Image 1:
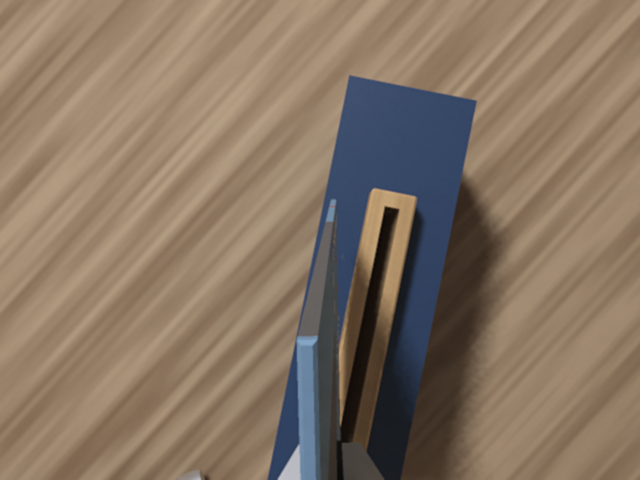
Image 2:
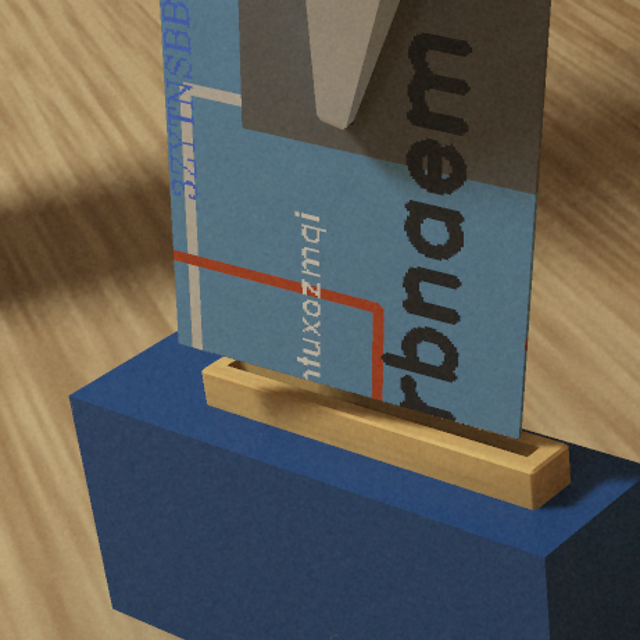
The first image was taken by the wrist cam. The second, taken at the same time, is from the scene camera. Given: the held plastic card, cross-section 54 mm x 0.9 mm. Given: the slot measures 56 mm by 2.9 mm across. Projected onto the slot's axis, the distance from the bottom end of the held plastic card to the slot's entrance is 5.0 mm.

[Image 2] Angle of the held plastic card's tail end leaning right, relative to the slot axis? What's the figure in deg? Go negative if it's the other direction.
6
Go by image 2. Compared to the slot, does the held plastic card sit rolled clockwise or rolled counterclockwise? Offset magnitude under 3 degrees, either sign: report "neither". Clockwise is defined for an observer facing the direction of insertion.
counterclockwise
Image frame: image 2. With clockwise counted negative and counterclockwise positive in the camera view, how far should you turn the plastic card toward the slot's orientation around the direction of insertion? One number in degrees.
-12°
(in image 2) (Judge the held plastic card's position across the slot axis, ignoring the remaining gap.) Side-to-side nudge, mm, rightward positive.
4.1 mm
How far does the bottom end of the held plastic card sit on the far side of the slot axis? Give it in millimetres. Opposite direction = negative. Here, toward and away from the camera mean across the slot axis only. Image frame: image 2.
-3.6
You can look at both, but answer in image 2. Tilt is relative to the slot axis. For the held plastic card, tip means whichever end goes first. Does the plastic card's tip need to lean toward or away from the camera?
It needs to lean toward the camera.
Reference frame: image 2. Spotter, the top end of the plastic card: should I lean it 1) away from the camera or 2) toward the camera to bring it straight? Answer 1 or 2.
1
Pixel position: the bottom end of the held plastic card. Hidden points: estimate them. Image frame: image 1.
(336, 346)
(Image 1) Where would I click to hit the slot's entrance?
(363, 351)
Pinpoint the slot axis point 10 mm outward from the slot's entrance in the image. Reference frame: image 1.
(366, 361)
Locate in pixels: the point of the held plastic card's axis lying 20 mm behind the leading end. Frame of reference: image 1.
(335, 386)
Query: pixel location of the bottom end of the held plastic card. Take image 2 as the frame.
(343, 389)
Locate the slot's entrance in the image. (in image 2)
(374, 404)
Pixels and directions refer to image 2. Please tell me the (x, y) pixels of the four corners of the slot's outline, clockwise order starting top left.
(226, 365), (239, 357), (539, 447), (527, 457)
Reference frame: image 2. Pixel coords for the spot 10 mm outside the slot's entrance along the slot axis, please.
(367, 342)
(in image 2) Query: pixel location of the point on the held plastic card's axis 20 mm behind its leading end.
(344, 265)
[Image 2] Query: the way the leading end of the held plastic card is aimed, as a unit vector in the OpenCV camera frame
[0.03, 0.79, 0.61]
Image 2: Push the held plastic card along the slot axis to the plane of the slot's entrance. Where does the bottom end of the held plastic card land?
(347, 419)
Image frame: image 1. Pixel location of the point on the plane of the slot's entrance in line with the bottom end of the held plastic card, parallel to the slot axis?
(335, 342)
